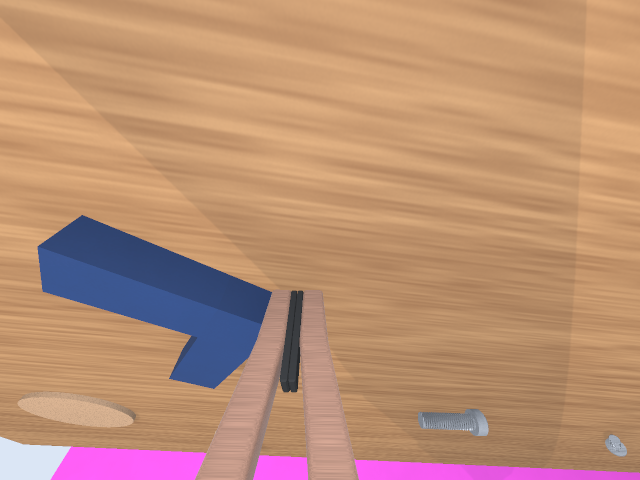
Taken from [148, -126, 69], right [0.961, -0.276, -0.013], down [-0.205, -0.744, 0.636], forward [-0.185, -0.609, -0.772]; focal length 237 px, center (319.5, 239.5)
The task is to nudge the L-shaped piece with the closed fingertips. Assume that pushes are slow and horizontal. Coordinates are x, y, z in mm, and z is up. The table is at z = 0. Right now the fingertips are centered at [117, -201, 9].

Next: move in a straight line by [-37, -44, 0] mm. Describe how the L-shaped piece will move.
It slides, and turns clockwise by about 45° (seen from above).

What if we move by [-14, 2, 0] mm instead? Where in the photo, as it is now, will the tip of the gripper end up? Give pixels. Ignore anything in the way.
[265, 298]
